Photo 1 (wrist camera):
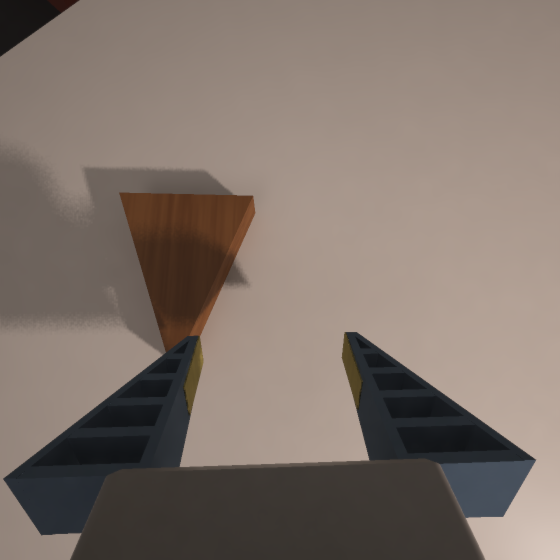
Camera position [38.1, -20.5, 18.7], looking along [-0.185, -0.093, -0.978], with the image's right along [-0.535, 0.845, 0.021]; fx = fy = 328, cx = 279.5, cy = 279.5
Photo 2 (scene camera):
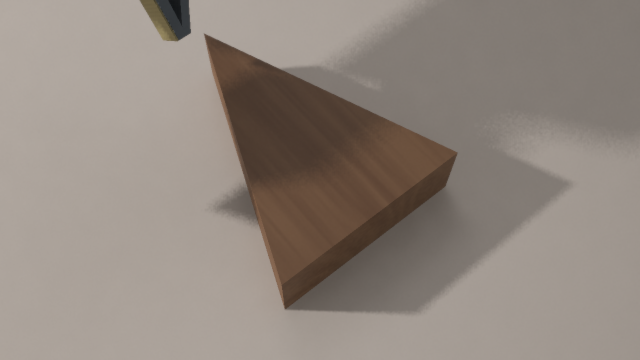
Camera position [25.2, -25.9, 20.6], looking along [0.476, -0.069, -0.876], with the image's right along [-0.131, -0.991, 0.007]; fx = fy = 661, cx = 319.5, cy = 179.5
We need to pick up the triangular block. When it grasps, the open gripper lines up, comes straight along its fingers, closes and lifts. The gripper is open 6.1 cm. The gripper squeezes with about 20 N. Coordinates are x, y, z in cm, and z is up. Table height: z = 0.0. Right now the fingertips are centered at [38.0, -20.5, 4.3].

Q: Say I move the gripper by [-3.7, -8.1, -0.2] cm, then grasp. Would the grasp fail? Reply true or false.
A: true
